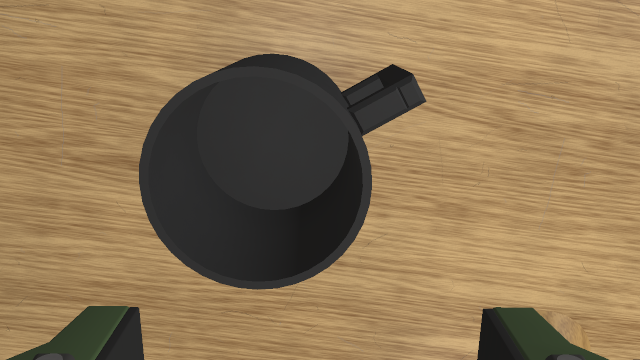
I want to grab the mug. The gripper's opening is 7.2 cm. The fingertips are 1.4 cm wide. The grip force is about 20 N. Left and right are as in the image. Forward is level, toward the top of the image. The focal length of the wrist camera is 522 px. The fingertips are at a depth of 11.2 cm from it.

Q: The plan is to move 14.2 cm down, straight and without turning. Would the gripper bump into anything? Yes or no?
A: Yes

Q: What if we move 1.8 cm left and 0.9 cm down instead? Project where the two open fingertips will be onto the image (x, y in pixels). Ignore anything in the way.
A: [75, 315] and [390, 316]

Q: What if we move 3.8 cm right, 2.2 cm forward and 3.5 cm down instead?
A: [318, 189] and [586, 190]

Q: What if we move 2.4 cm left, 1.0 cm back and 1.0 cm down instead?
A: [59, 349] and [363, 349]

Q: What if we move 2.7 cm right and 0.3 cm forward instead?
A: [270, 321] and [607, 322]
